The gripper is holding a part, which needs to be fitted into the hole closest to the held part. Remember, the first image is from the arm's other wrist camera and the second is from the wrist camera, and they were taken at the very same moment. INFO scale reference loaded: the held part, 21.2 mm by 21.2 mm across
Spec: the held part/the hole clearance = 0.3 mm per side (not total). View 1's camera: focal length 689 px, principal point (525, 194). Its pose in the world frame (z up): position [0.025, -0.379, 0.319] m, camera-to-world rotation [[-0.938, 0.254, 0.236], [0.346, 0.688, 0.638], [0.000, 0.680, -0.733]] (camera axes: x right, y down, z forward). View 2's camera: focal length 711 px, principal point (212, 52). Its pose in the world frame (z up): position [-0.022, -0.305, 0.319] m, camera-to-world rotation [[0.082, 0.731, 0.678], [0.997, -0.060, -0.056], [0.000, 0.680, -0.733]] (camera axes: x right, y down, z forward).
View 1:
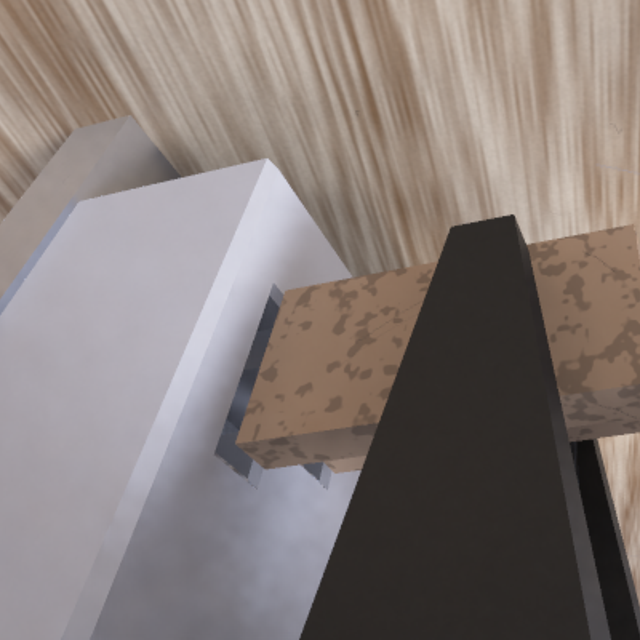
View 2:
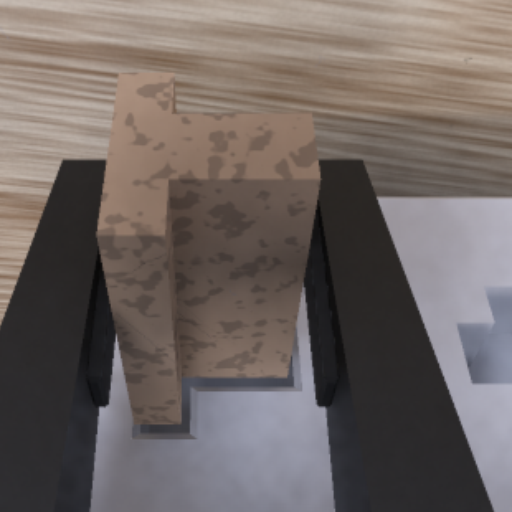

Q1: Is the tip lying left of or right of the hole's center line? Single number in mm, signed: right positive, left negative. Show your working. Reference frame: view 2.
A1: Tip at (212, 347), hole at (218, 352)
Gap along the axis ≈ 1.9 mm
Pushed straight in, it lands at (212, 353)
Its miss has a component of 6.1 px left
Scale that way ≈ 6.76 px/mm
Offset = 6.1 / 6.76 = 0.9 mm
So: -0.9
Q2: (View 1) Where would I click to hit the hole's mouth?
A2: (295, 409)
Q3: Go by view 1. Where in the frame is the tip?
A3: (305, 404)
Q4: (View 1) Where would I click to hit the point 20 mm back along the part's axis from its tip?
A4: (451, 382)
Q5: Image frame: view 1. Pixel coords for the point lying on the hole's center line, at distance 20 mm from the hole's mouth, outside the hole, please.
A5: (439, 387)
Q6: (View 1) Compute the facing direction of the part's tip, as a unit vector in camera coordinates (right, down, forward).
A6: [-0.96, 0.20, 0.18]
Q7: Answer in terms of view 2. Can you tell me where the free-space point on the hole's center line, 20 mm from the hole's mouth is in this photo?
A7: (219, 282)
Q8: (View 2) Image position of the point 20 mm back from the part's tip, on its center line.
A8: (212, 276)
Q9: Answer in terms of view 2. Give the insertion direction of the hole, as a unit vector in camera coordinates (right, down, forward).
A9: [0.00, 0.73, 0.68]
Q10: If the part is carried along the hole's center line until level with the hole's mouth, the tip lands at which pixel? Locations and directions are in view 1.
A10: (291, 406)
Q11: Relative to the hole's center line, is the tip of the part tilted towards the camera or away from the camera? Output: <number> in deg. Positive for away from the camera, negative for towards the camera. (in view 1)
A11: 0
